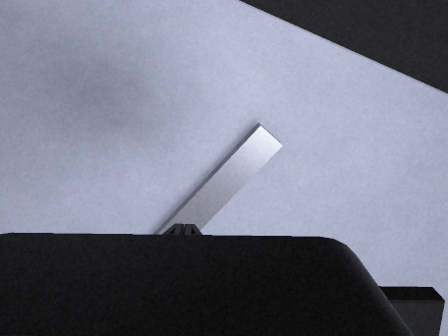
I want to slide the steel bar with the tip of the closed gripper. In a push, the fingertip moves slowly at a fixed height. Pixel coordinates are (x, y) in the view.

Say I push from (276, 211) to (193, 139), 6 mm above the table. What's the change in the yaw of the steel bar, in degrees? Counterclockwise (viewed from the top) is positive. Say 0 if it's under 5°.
42
